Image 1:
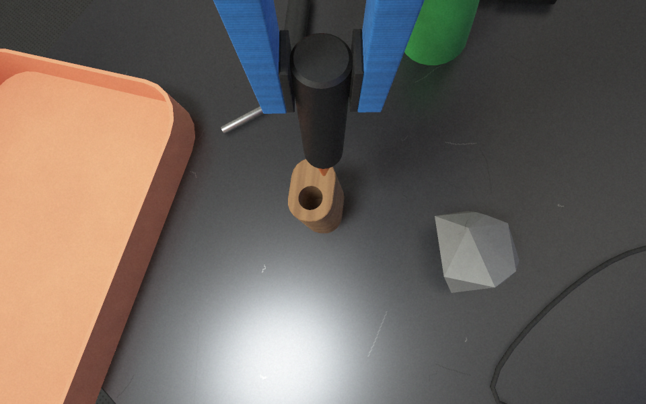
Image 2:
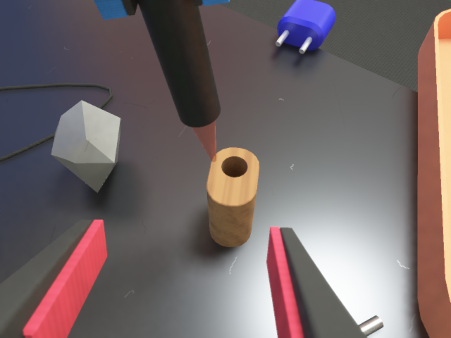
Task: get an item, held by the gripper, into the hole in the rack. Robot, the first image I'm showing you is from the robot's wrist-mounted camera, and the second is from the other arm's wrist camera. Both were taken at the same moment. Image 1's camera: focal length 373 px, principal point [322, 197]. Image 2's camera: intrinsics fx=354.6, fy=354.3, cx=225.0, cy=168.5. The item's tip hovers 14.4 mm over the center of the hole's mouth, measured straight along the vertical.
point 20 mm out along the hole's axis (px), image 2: [235, 137]
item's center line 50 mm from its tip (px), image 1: [322, 125]
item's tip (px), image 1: [323, 173]
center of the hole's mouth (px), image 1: [310, 197]
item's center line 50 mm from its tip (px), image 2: [185, 61]
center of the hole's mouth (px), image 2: [234, 166]
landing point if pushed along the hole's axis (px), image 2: [214, 179]
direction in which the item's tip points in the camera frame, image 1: [0.01, 0.25, 0.97]
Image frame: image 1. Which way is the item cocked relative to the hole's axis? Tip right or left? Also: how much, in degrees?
left, 8°
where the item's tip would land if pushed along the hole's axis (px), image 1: [328, 182]
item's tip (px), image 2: [213, 160]
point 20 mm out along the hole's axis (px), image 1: [301, 187]
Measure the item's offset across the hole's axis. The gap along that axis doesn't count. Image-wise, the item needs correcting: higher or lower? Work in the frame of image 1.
Lower
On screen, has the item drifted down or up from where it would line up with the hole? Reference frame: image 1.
Up
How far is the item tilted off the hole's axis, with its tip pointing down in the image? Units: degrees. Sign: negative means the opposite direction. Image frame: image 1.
1
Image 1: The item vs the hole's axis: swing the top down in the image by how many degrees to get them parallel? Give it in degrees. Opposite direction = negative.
1
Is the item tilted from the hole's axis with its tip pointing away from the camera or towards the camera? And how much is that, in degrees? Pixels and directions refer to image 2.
away, 1°
